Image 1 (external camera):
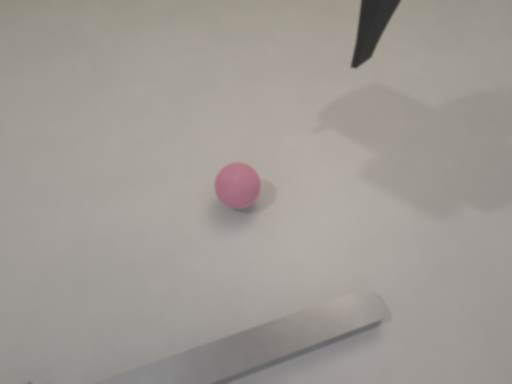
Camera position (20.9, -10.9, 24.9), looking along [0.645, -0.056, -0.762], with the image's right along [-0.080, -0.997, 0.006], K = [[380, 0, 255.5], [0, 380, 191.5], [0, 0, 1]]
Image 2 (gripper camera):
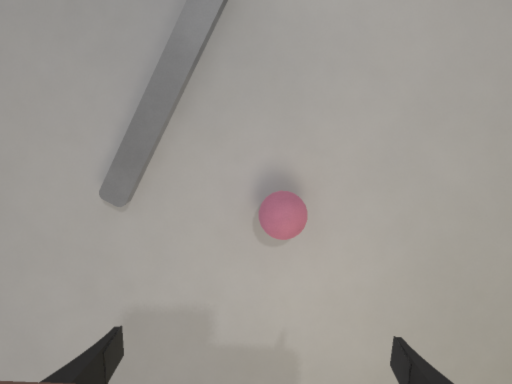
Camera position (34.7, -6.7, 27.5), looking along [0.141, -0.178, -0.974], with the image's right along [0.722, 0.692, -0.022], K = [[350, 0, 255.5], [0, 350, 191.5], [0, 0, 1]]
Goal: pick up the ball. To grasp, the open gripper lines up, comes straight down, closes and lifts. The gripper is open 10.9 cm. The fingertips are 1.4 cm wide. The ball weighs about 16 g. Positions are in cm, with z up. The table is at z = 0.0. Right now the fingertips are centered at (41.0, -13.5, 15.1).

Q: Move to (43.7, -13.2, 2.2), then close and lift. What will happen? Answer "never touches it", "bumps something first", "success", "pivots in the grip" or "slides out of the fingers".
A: never touches it

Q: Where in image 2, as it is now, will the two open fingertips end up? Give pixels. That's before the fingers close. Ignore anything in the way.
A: (218, 252) and (358, 257)

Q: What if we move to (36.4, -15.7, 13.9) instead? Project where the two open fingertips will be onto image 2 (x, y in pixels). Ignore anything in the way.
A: (21, 290) and (272, 299)

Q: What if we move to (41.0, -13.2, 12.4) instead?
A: (150, 301) and (376, 309)

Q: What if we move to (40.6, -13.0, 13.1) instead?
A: (140, 300) and (378, 308)

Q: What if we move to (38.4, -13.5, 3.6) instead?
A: (158, 216) and (310, 220)
